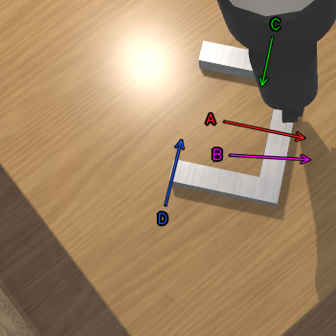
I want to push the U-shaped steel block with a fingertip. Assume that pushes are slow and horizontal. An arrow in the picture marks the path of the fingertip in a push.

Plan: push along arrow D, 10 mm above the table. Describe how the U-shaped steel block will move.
It slides, and turns clockwise by about 20° (seen from above).
